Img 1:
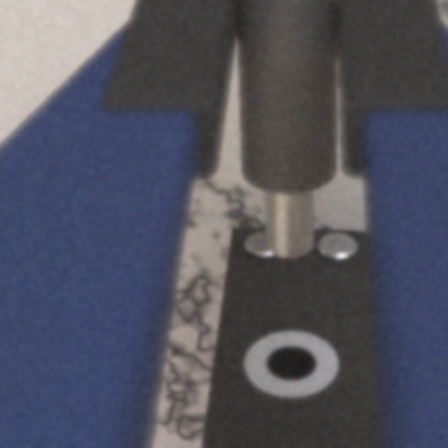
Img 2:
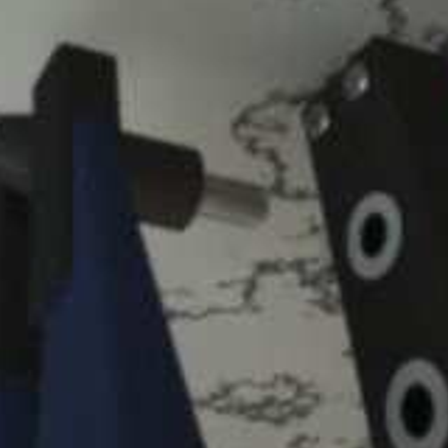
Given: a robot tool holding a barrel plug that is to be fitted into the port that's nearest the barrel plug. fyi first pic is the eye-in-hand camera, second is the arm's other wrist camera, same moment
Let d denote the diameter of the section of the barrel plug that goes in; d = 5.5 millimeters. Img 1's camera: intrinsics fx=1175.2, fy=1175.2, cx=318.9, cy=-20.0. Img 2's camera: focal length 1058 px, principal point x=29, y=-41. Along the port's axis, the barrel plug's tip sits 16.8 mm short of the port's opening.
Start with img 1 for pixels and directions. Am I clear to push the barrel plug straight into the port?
Yes. It's lined up and straight, so push it straight in.
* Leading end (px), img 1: x=290, y=248
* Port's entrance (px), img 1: x=291, y=363
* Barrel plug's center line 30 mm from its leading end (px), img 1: x=287, y=13
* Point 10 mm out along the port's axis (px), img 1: x=292, y=296
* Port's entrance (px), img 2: x=373, y=235
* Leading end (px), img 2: x=261, y=207
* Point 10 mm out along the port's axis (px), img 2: x=308, y=218
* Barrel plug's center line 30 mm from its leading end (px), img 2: x=45, y=156
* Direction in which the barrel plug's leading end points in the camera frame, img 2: [0.94, 0.27, 0.23]
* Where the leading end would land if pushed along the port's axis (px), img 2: x=372, y=236
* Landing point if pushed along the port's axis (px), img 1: x=288, y=363
